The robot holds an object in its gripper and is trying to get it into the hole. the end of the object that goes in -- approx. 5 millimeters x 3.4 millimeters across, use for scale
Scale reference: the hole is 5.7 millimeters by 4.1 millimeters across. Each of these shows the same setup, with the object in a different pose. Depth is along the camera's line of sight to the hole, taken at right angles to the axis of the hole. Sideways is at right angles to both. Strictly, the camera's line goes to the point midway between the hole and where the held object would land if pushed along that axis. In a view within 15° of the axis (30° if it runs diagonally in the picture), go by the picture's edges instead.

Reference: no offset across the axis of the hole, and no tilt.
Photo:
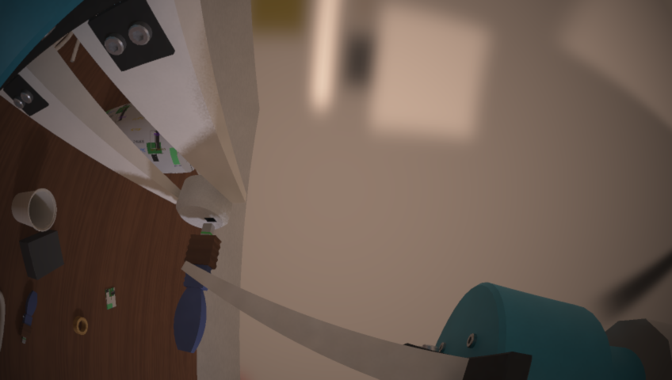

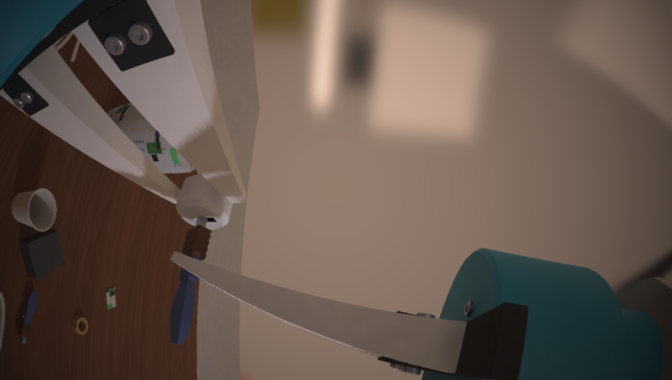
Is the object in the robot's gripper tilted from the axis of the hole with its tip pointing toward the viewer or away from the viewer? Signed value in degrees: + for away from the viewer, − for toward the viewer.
0
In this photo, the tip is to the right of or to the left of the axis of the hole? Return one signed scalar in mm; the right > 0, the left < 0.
-4
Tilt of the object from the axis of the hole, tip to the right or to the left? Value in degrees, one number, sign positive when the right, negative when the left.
0
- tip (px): (202, 218)
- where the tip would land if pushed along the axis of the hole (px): (202, 217)
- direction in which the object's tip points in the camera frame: [0.01, -0.81, 0.58]
